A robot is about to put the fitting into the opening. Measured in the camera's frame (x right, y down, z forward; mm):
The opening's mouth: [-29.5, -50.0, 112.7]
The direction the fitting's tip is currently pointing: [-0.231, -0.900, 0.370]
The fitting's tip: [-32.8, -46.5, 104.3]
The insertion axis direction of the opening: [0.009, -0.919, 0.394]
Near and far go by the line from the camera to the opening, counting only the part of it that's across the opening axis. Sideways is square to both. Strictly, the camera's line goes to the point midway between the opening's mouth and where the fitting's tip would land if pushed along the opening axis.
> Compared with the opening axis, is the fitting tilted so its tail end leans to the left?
no
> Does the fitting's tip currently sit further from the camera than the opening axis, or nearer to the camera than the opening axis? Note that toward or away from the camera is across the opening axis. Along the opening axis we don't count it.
nearer
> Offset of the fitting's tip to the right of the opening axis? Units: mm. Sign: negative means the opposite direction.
-5.3
